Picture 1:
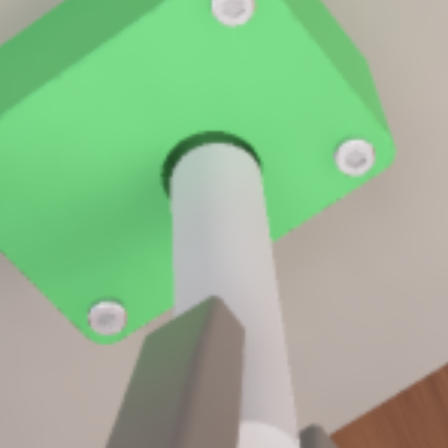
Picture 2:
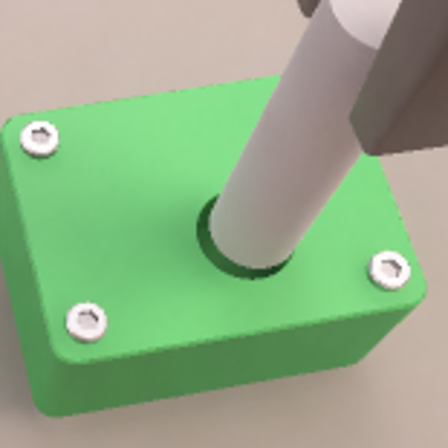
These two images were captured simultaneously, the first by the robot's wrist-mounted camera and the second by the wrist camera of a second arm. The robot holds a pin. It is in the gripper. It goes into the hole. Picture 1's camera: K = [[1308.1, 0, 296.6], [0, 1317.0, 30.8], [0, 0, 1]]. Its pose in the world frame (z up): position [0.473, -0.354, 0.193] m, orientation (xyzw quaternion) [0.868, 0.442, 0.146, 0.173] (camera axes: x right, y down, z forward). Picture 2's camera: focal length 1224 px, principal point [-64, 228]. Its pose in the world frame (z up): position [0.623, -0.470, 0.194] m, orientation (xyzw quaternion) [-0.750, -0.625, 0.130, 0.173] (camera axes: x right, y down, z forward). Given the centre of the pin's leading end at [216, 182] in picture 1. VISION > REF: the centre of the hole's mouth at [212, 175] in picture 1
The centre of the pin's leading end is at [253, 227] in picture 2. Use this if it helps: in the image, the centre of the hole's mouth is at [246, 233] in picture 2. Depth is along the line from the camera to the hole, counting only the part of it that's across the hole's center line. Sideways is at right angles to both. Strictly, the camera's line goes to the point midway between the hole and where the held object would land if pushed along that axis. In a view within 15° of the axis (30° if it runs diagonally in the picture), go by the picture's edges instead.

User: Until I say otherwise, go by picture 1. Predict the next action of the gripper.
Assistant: It's lined up and straight, so guide it straight in.
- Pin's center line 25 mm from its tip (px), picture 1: [225, 290]
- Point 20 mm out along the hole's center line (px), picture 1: [218, 256]
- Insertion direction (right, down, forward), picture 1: [-0.10, -0.43, 0.90]
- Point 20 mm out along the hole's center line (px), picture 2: [284, 170]
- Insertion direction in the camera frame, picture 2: [-0.02, 0.42, 0.91]
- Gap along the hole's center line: 2 mm
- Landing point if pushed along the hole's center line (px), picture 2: [249, 234]
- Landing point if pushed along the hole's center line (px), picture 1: [215, 174]
